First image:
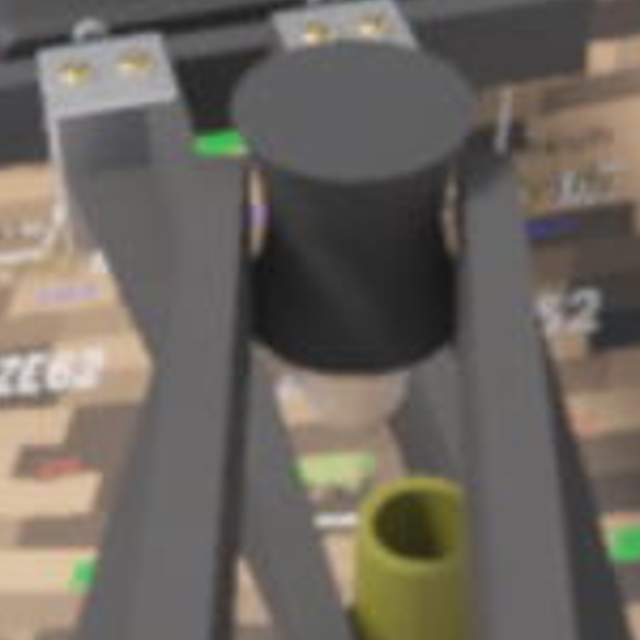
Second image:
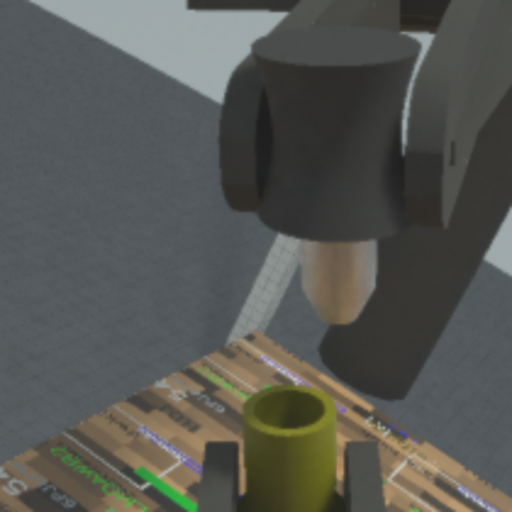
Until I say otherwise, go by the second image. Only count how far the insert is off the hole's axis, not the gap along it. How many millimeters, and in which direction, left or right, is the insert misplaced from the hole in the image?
6 mm, right
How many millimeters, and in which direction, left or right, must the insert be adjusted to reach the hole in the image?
6 mm, left
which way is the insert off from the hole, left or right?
right
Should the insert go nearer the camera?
No
